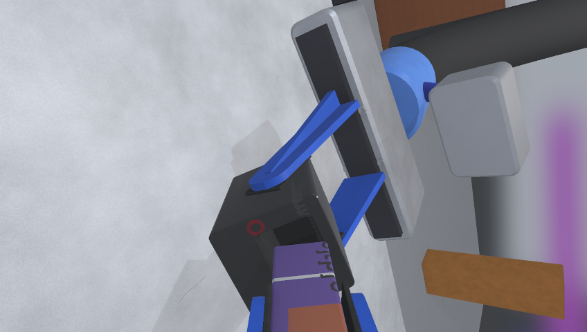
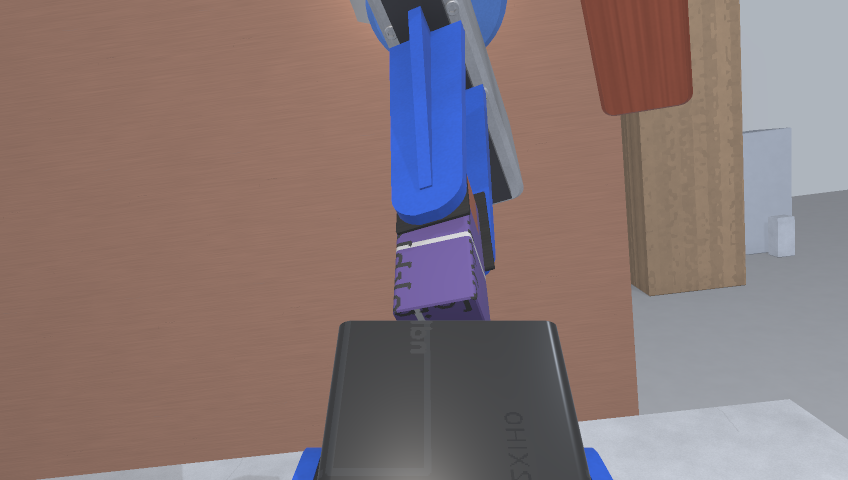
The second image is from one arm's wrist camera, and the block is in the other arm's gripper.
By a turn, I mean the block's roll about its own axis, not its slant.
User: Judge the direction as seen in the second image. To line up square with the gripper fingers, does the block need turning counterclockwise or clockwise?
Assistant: counterclockwise
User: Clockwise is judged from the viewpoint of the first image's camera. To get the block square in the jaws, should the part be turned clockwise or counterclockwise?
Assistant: clockwise
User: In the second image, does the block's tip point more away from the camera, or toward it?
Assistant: toward
